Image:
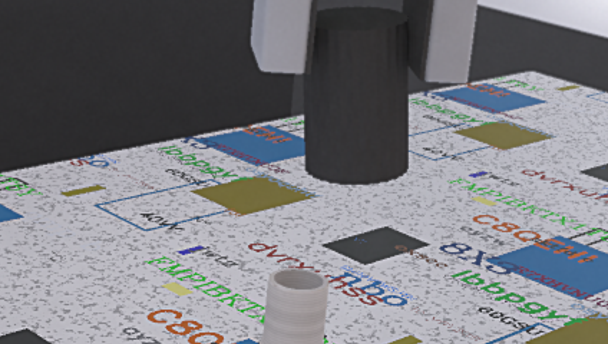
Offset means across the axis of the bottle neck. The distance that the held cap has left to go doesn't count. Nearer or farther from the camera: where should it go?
farther

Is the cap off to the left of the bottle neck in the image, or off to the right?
It's off to the right.

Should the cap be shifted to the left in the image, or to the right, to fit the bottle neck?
It should be shifted to the left.

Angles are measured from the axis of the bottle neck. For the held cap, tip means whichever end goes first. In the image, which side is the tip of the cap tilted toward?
Right

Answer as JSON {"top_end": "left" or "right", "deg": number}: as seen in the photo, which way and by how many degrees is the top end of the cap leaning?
{"top_end": "left", "deg": 6}

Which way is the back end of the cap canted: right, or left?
It's canted left.
